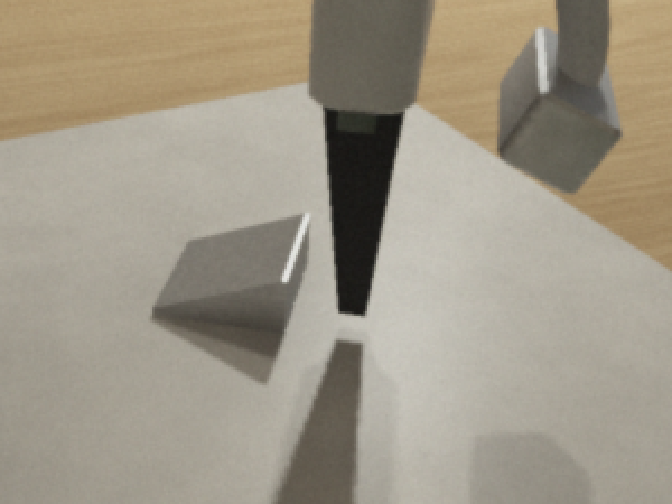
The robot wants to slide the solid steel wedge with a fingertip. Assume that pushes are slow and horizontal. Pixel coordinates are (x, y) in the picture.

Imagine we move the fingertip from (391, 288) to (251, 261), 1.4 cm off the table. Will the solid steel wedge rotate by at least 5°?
No
